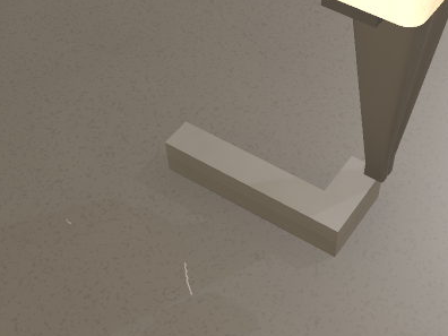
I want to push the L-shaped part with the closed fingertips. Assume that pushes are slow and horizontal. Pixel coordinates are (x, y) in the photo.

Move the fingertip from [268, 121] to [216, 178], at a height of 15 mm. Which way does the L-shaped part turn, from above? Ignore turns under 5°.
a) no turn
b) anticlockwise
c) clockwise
b
